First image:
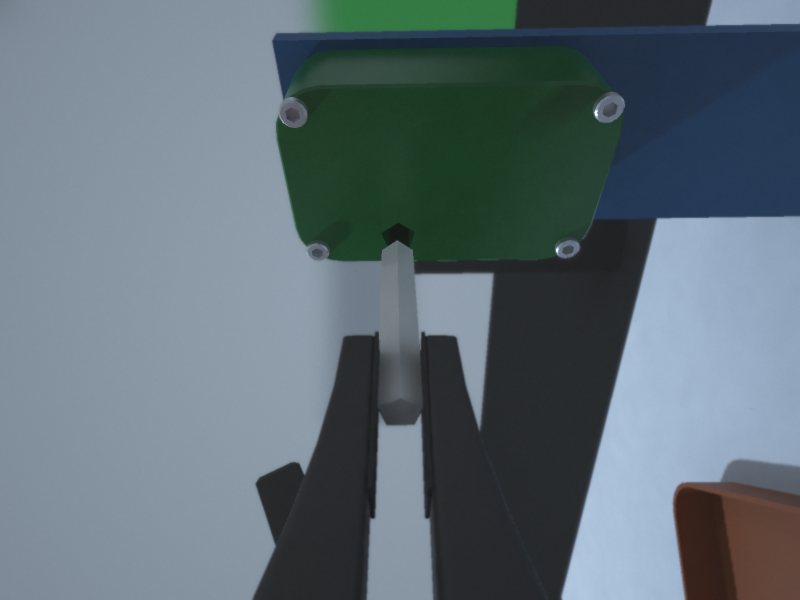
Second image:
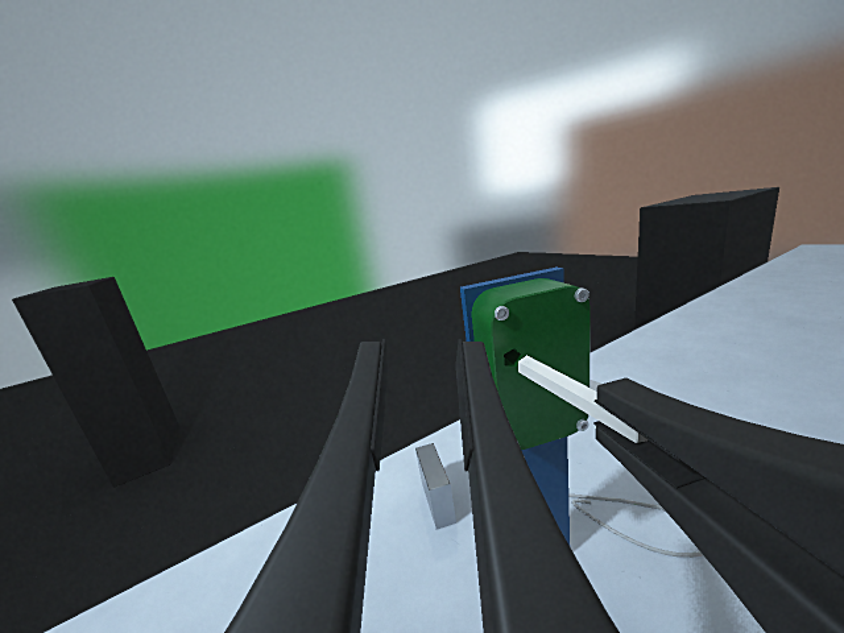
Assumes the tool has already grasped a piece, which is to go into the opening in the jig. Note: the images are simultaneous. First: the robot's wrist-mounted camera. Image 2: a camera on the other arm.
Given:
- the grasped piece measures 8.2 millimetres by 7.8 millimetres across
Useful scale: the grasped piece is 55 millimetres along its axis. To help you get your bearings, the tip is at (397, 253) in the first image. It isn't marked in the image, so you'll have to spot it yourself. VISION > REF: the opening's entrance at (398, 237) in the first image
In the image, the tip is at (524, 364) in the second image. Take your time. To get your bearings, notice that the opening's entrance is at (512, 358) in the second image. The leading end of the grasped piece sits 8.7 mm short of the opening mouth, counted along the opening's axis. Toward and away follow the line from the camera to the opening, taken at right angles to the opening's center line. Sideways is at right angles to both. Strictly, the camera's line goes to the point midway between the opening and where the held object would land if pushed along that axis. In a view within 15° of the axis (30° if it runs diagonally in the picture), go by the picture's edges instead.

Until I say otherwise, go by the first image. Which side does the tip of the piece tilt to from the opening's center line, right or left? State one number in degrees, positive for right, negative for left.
-1

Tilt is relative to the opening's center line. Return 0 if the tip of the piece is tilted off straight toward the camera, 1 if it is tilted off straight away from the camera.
1

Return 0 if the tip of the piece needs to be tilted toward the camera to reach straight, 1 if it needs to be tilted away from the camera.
0

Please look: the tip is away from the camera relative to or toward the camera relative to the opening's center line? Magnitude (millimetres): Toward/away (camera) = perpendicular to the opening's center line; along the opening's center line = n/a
toward, 1.2 mm

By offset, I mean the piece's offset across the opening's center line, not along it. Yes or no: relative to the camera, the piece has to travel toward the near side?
No

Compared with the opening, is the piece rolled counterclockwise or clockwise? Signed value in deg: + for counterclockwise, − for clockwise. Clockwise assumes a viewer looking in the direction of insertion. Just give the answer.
-1
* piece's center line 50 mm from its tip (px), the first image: (400, 392)
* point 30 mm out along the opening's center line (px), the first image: (398, 315)
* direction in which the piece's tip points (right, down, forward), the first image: [-0.01, -0.58, 0.81]
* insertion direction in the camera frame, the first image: [0.00, -0.71, 0.70]
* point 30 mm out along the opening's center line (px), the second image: (550, 387)
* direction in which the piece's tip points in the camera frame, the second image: [-0.39, -0.24, 0.89]
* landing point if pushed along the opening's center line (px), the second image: (514, 357)
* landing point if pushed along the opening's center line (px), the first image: (397, 234)
